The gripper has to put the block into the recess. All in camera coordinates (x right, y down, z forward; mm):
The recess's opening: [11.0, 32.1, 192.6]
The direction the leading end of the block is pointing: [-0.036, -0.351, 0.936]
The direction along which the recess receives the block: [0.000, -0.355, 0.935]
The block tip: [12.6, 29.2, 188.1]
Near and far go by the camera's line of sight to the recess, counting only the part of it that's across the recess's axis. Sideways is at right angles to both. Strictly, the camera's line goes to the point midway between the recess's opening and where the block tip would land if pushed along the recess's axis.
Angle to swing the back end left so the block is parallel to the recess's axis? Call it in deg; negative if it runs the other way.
2

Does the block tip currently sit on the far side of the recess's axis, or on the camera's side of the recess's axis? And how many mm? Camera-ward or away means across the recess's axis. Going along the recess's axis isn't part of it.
camera's side, 4.1 mm

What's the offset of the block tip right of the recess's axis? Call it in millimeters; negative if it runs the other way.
2.1
